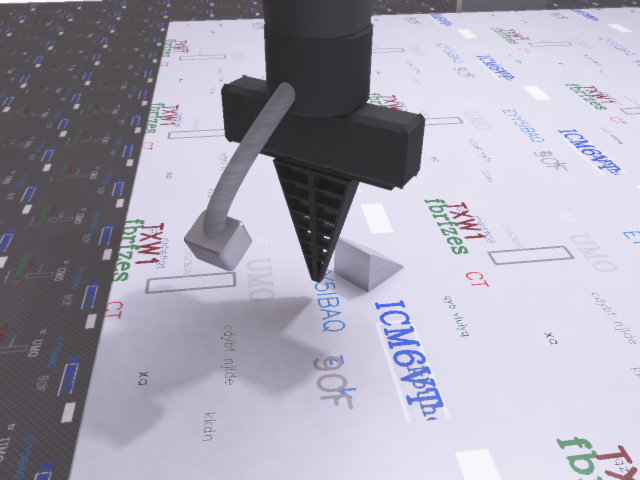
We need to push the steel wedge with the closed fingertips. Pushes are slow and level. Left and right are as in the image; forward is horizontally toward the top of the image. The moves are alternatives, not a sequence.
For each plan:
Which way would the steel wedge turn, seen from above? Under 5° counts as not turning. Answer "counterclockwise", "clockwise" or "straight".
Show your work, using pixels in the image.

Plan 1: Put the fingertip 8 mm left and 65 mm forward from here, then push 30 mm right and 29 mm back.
Center of mass: (364, 261)
Path: (309, 237) to (341, 255)
Looking along the push, its line passes 12 mm right of the center of mass.
Pushing on the right turns it counterclockwise.
Answer: counterclockwise

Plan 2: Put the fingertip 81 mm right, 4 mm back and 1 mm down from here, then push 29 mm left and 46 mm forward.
Center of mass: (364, 261)
Path: (410, 283) to (373, 252)
Looking along the push, its line passes 12 mm right of the center of mass.
Pushing on the right turns it counterclockwise.
Answer: counterclockwise

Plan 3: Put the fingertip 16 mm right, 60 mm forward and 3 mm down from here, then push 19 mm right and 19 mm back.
Center of mass: (364, 261)
Path: (334, 243) to (355, 255)
Looking along the push, its line passes 1 mm left of the center of mass.
That leaves almost no lever to turn it.
Answer: straight
